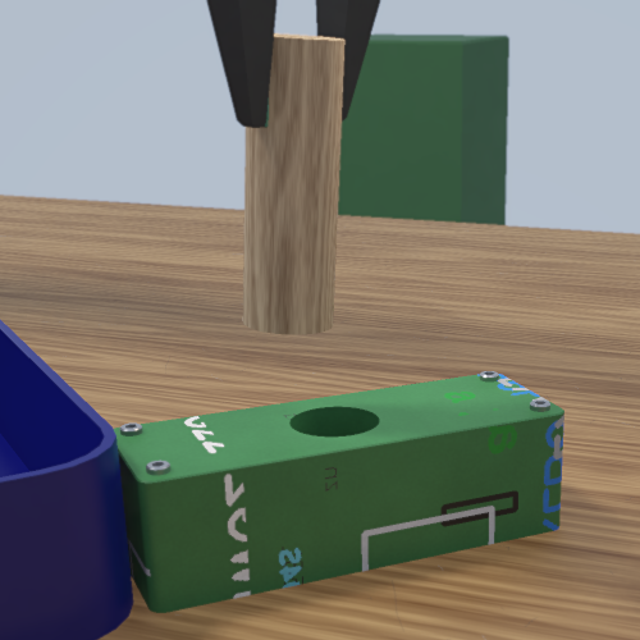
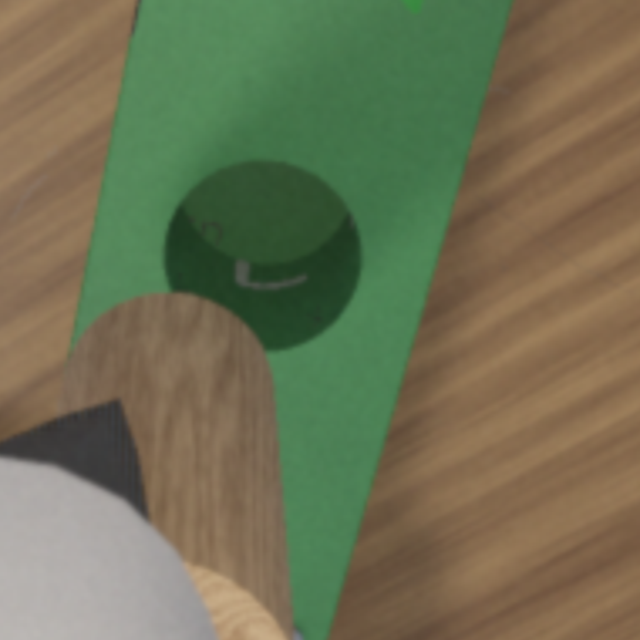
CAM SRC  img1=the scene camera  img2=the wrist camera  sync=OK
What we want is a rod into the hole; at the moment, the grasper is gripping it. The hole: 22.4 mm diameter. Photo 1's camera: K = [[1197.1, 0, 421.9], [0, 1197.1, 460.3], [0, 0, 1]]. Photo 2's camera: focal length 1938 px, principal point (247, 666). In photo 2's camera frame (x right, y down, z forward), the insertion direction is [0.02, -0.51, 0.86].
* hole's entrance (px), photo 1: (334, 421)
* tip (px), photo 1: (288, 322)
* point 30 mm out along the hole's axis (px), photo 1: (330, 302)
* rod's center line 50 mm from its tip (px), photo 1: (293, 109)
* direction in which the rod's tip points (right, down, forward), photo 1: [-0.07, 0.93, 0.36]
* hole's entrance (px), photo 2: (262, 258)
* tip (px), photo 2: (168, 395)
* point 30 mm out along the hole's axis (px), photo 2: (257, 357)
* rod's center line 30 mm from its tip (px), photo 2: (161, 507)
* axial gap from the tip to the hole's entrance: 24.3 mm
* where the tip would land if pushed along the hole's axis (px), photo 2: (181, 313)
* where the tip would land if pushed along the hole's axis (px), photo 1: (292, 417)
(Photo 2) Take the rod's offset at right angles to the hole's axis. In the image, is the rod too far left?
Yes
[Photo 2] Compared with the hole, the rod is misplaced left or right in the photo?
Left
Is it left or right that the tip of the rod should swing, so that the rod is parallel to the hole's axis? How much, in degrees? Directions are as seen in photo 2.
right, 2°
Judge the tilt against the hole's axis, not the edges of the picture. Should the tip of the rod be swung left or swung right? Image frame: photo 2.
It should be swung right.
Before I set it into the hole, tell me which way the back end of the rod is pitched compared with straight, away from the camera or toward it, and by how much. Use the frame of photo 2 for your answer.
Toward the camera by 4°
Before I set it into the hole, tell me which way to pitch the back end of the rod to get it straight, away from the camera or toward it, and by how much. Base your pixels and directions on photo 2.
Away from the camera by 4°
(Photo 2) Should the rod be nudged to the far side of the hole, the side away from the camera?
No
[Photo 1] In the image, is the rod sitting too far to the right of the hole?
No
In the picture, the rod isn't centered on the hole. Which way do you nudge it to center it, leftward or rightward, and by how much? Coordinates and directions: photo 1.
Rightward, 10.4 mm
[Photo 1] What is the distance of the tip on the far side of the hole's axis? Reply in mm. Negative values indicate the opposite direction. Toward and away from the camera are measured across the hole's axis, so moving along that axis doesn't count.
4.3
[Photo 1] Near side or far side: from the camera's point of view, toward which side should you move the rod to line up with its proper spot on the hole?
Near side
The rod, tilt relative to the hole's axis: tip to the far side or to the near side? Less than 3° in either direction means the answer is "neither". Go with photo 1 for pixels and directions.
neither
